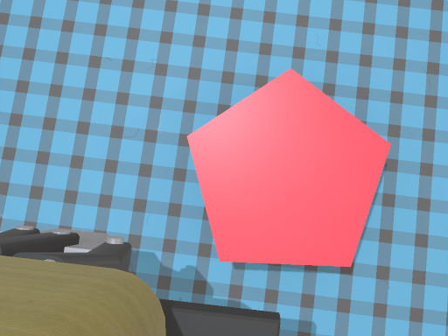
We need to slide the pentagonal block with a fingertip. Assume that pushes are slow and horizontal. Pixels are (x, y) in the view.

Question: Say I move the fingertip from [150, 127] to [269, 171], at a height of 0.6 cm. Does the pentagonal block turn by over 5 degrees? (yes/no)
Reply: no
